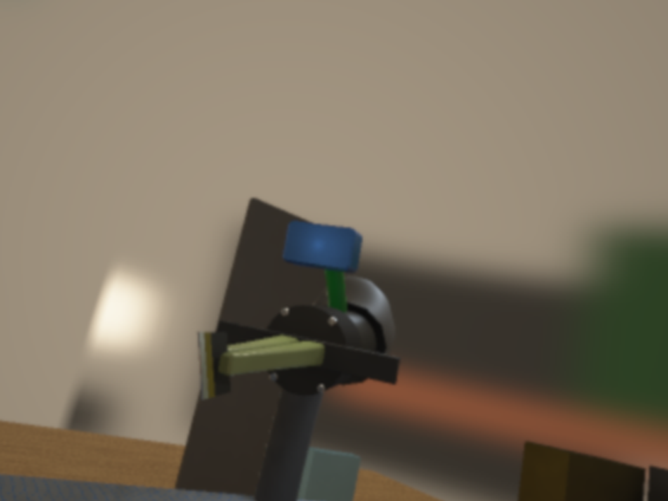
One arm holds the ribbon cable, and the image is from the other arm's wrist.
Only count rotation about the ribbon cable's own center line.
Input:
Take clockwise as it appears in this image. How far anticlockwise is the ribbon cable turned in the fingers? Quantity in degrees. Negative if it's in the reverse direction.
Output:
17

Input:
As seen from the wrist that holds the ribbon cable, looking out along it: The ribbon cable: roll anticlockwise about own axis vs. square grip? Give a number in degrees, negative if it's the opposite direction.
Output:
-17

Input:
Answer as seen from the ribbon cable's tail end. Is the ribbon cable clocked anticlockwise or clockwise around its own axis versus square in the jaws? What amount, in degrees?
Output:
Clockwise, 17°

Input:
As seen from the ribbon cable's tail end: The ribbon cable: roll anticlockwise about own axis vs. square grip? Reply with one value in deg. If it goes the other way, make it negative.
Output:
-17
